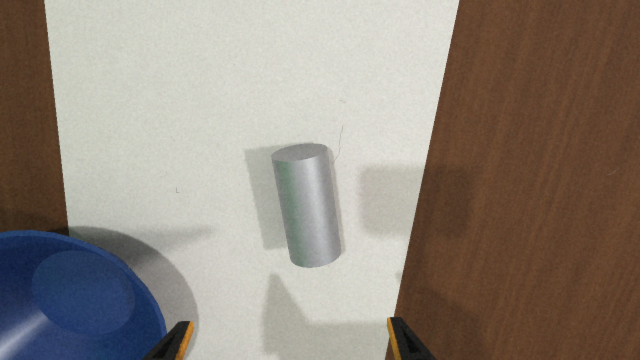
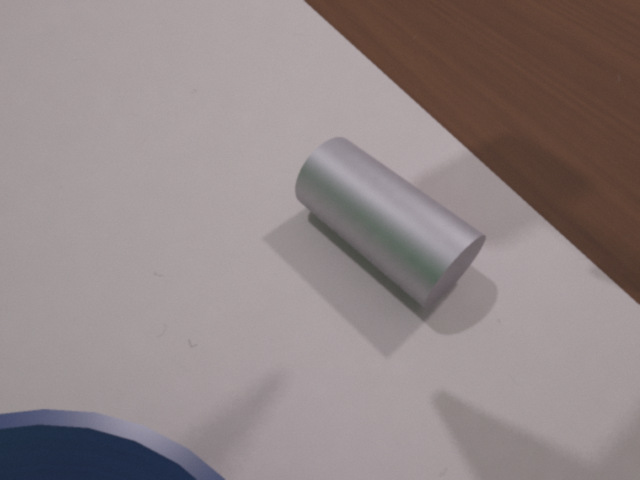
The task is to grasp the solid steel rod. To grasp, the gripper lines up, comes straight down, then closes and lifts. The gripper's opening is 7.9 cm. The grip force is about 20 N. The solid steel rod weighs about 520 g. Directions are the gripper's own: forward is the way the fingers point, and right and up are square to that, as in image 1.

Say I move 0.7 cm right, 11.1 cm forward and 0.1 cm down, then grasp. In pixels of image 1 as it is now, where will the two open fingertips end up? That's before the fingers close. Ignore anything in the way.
(248, 213) and (368, 211)

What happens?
It's held firmly, and lifts cleanly.

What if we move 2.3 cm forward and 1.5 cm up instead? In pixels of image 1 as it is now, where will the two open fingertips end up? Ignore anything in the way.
(203, 262) and (379, 259)

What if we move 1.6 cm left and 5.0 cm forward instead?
(187, 260) and (339, 258)

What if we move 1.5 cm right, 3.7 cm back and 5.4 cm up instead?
(192, 255) and (471, 250)

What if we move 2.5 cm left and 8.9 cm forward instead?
(190, 227) and (320, 224)

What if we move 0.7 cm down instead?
(195, 338) and (386, 334)

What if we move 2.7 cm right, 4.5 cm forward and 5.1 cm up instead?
(263, 169) and (432, 166)
